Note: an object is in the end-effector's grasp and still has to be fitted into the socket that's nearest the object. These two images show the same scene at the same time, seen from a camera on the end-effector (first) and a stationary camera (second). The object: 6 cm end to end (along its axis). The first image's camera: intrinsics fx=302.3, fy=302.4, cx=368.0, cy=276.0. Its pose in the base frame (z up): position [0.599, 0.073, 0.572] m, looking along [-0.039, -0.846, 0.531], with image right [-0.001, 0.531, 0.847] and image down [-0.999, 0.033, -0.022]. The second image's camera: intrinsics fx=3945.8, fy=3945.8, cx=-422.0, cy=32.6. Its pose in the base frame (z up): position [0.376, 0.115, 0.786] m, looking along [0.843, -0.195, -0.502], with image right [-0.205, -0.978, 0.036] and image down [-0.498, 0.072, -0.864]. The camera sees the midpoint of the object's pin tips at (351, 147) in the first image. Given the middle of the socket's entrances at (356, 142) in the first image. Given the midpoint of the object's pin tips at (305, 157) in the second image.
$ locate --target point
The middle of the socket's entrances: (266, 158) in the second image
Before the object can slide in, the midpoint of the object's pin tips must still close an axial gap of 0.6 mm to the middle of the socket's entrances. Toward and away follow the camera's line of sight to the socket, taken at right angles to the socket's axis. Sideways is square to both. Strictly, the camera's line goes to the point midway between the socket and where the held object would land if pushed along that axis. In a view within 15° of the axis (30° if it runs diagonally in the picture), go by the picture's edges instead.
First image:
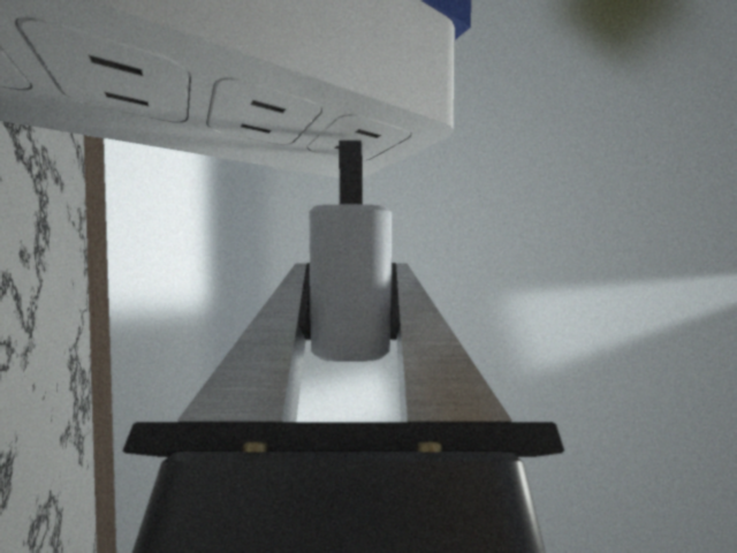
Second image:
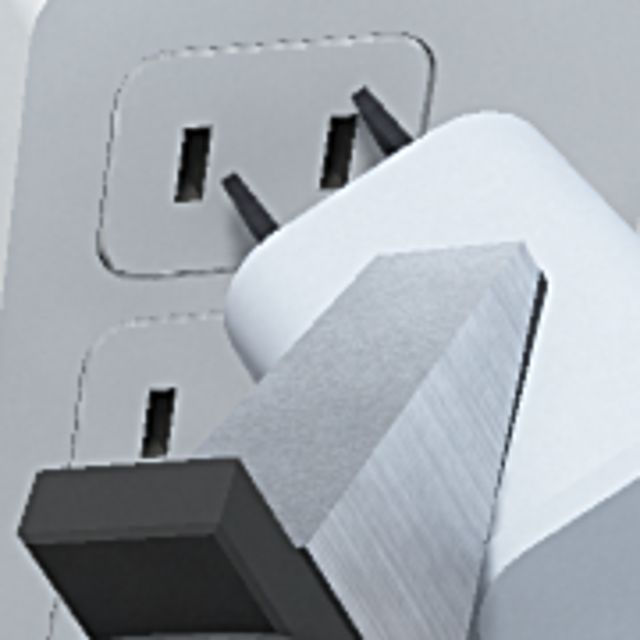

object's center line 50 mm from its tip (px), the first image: (352, 314)
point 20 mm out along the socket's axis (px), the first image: (356, 212)
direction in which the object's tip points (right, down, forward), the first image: [0.00, -0.99, -0.10]
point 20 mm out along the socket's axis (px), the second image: (356, 292)
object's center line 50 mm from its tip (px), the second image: (594, 500)
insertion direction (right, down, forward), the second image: [-0.21, -0.50, 0.84]
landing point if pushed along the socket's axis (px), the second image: (303, 153)
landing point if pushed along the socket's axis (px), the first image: (351, 145)
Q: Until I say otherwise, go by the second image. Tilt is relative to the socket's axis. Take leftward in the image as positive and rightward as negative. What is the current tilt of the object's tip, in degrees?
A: 4°
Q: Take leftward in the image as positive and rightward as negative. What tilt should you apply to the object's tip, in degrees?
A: -4°
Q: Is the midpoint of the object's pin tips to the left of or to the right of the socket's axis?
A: right
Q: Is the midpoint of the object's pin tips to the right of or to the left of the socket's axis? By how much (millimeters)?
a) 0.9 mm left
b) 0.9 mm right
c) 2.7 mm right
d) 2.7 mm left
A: c
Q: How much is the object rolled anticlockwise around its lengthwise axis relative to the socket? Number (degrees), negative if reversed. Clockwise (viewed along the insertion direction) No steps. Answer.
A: 32
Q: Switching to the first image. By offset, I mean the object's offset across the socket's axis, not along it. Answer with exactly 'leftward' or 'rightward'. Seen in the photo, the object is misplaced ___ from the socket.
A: leftward
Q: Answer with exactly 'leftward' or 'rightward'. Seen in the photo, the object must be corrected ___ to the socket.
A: rightward
